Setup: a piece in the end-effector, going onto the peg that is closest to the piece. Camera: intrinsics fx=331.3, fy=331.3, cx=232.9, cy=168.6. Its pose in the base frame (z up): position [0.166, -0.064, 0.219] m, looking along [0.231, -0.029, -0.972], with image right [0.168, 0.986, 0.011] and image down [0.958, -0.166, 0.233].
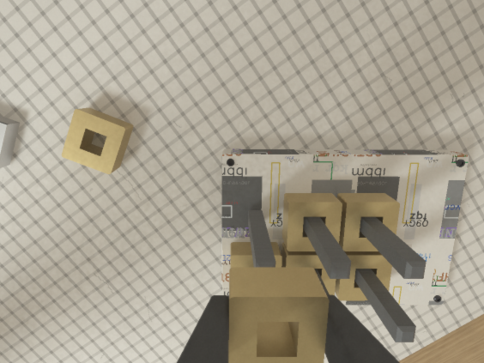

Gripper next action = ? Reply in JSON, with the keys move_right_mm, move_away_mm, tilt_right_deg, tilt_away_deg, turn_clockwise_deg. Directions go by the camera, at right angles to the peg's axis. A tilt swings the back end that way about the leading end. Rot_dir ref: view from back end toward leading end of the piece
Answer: {"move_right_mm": 0.6, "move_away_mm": 0.9, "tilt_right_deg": 0, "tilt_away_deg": 0, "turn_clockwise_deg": 0}
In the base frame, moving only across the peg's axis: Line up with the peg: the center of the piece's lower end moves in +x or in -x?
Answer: +x
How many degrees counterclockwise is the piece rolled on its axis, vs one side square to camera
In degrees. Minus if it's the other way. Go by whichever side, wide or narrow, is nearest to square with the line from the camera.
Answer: -11
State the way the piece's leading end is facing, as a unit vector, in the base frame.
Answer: [0.00, 0.00, -1.00]
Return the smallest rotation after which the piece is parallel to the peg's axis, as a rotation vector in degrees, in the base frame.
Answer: [0, 0, 0]
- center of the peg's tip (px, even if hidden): (266, 272)
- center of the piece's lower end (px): (270, 304)
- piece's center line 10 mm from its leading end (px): (274, 322)
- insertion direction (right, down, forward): [-0.01, -0.23, 0.97]
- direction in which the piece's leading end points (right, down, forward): [-0.01, -0.24, 0.97]
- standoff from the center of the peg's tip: 24 mm
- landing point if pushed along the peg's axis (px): (264, 270)
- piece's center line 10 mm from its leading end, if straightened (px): (274, 322)
